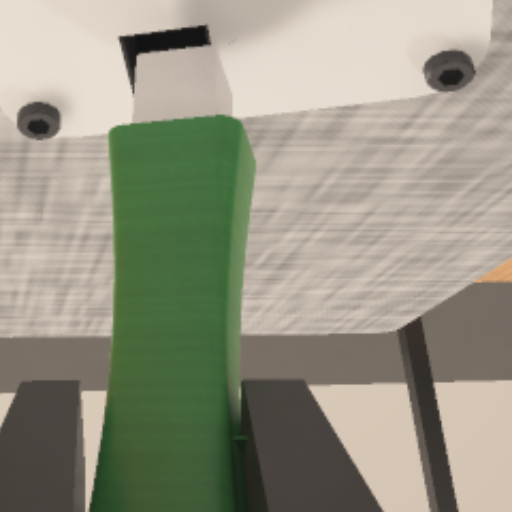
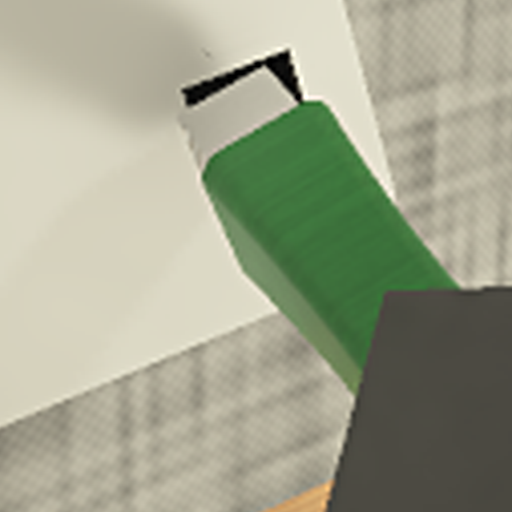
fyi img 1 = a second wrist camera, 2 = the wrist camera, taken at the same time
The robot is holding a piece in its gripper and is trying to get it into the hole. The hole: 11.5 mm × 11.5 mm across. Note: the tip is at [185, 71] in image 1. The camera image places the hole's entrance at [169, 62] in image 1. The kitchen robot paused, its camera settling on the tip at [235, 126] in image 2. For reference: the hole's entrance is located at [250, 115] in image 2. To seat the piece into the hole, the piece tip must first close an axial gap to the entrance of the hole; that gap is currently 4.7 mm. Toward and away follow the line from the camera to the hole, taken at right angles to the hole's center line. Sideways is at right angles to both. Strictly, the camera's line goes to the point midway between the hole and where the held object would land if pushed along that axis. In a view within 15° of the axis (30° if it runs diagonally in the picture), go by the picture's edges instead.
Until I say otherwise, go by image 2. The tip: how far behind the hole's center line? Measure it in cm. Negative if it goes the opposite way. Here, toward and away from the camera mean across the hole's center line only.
-0.3
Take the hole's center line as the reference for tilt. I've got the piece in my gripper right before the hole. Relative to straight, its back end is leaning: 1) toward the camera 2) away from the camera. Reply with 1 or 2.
2
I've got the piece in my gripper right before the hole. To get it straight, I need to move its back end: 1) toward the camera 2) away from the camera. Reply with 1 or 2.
1
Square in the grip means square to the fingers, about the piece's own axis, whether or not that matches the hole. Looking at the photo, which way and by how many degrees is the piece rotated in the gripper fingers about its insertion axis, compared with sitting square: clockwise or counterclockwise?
counterclockwise, 15°
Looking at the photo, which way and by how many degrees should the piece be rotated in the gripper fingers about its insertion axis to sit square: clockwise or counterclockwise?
clockwise, 15°
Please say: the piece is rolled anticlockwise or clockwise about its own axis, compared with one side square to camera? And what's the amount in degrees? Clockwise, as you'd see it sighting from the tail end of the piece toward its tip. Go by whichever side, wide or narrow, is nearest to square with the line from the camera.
clockwise, 12°
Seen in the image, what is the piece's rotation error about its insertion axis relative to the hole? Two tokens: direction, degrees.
anticlockwise 5
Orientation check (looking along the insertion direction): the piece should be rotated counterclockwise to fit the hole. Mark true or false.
False
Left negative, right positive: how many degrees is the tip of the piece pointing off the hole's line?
-7°
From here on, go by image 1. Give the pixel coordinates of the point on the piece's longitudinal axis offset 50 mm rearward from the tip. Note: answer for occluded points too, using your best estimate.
[173, 437]
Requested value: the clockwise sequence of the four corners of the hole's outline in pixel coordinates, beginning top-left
[122, 38], [204, 27], [214, 84], [136, 94]
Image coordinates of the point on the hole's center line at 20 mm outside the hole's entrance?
[174, 169]
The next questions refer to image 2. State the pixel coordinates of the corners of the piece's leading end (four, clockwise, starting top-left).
[177, 115], [262, 67], [290, 137], [208, 184]
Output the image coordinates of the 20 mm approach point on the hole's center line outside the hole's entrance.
[302, 212]
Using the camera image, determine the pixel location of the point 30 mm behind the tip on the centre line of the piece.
[366, 292]
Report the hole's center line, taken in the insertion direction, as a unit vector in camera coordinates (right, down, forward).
[-0.31, -0.34, 0.89]
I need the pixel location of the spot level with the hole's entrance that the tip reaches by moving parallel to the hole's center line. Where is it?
[224, 105]
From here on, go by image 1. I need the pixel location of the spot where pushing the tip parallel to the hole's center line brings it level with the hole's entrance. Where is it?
[183, 48]
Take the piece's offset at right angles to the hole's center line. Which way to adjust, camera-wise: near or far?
Far.
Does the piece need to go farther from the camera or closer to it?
Farther from the camera, by 3 mm.
